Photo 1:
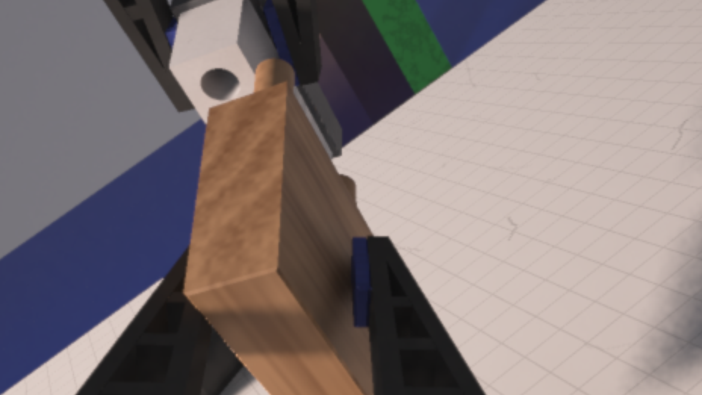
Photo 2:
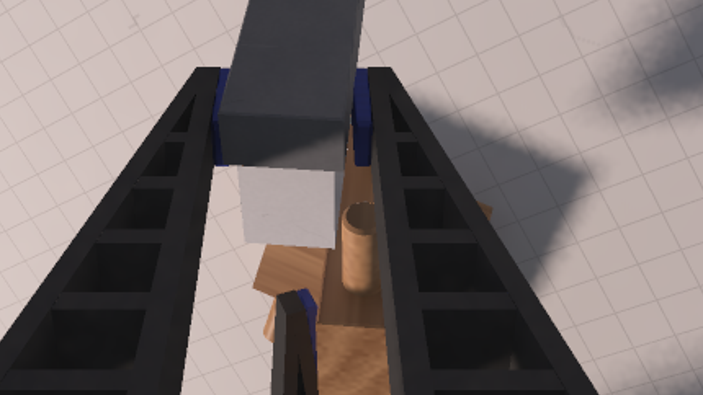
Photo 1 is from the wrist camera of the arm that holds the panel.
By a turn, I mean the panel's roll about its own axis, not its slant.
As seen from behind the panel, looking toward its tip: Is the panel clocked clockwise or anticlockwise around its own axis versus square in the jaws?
anticlockwise

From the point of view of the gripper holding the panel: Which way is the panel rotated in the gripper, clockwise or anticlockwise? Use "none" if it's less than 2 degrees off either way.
anticlockwise

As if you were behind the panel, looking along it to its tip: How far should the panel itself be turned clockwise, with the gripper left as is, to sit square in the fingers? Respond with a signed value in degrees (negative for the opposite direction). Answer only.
+24
